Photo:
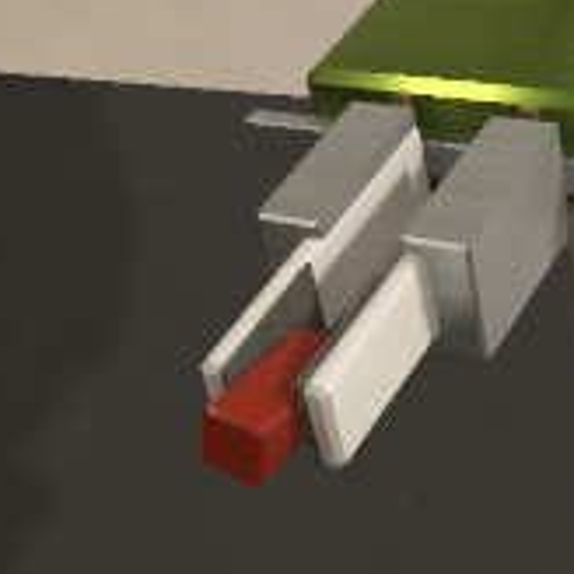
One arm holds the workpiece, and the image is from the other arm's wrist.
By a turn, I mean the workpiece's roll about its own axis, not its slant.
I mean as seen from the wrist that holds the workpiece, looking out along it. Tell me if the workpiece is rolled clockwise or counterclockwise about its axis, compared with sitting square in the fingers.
counterclockwise
